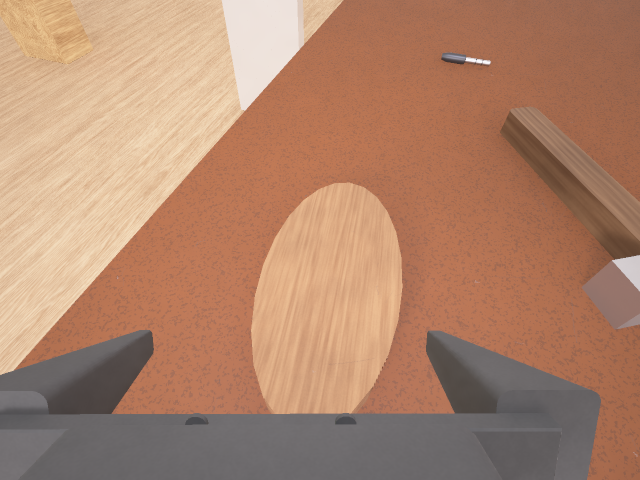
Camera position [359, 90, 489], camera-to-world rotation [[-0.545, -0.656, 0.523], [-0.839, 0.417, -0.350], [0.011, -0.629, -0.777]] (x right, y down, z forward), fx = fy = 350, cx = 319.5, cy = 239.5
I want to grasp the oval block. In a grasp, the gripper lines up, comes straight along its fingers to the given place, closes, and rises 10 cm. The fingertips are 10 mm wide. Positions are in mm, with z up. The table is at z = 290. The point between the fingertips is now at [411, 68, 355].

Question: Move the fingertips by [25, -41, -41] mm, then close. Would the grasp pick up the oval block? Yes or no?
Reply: Yes

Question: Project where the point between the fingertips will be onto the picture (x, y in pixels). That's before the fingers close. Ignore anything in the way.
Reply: [335, 298]

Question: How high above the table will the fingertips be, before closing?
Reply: 23 mm

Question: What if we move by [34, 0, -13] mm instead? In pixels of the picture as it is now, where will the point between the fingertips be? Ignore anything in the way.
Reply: [256, 295]

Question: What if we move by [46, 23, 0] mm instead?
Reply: [192, 284]

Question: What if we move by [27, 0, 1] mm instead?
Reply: [259, 291]

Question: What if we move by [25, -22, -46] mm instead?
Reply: [307, 317]
